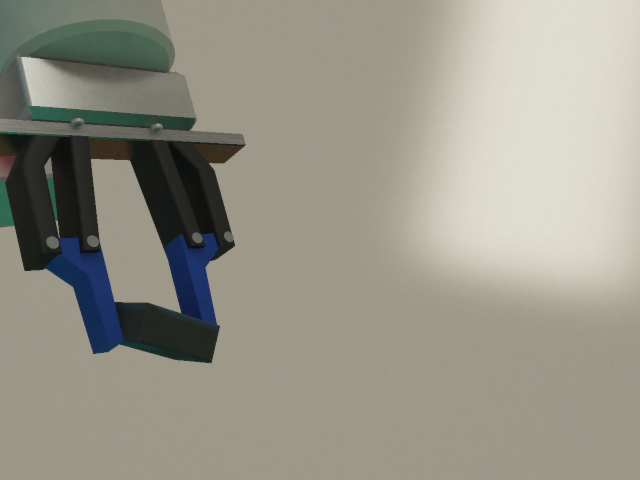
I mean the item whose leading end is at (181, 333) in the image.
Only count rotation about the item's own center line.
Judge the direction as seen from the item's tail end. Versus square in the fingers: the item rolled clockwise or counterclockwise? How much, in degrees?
Counterclockwise, 20°
